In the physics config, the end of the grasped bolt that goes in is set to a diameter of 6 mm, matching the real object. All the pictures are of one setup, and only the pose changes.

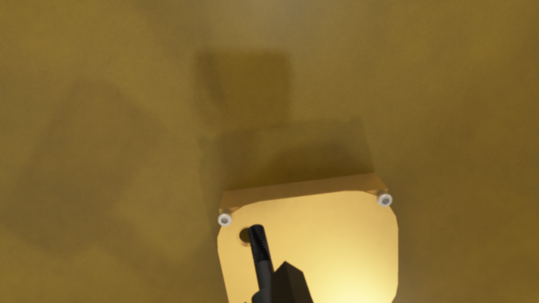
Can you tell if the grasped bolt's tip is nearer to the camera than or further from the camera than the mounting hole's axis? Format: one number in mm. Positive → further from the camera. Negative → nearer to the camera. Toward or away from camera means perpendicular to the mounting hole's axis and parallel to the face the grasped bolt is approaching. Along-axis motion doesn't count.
-11.8

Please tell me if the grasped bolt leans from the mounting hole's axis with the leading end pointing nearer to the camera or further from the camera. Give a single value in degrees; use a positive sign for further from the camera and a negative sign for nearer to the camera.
-20

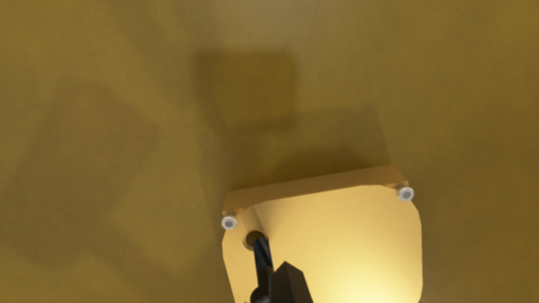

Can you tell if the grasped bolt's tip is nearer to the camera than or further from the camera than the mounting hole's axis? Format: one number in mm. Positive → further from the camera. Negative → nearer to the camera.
1.1

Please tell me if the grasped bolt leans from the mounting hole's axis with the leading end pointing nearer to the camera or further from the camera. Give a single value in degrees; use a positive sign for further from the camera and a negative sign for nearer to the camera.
-3

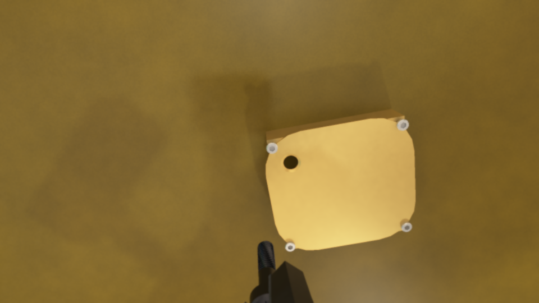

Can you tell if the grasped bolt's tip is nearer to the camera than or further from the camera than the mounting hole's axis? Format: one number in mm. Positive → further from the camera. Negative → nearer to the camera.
12.9

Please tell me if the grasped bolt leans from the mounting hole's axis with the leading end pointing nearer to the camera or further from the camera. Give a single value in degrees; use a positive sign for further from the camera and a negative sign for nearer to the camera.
0

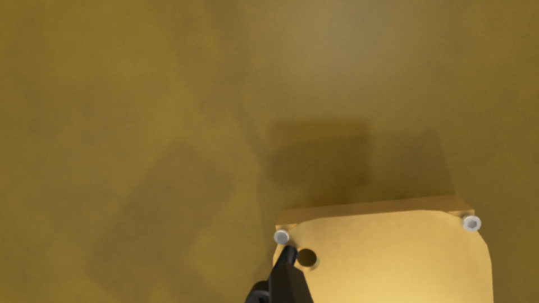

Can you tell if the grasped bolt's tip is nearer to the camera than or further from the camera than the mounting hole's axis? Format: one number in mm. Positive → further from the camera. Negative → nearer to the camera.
-1.7

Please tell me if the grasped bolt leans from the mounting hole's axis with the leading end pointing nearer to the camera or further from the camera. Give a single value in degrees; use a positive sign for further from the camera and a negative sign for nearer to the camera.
-6

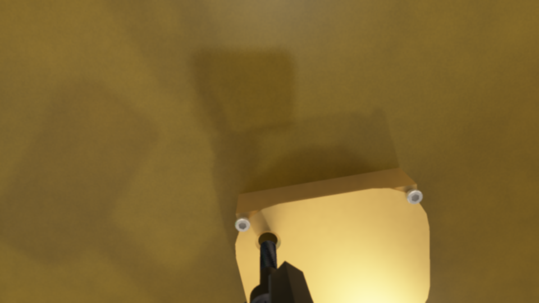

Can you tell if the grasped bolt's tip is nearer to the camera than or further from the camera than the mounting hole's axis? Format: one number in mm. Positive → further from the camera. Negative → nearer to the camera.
0.0

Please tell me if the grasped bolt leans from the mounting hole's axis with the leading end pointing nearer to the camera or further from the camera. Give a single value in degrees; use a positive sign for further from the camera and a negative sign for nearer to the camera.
0

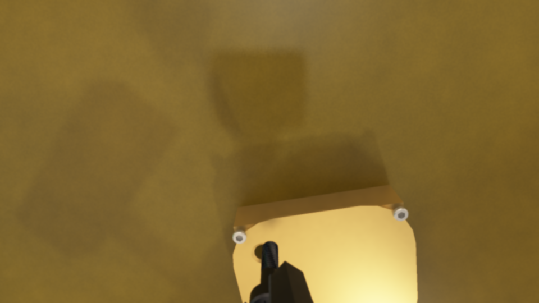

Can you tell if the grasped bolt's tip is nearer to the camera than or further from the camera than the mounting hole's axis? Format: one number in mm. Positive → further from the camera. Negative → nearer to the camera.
-9.4

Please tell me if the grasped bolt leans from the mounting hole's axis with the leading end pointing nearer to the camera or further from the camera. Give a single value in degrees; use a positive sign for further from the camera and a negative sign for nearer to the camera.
0

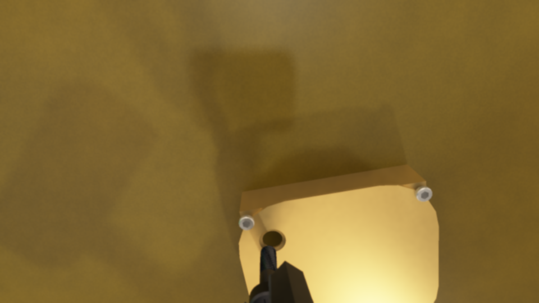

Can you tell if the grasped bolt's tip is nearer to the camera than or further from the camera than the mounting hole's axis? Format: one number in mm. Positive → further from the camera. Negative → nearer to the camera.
4.7

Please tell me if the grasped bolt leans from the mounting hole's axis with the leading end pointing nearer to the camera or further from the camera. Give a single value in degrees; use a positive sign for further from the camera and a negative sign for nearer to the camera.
5

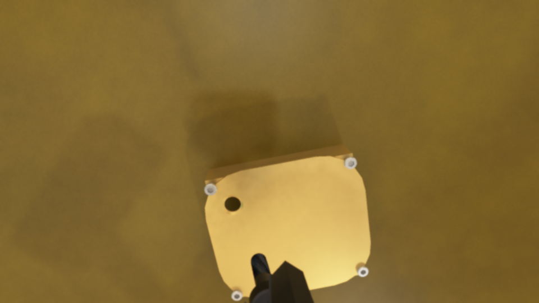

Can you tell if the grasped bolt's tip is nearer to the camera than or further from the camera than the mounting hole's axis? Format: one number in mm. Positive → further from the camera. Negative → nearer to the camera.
8.1

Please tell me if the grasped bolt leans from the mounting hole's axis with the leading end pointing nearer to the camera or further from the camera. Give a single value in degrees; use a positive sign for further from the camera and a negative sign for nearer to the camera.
9
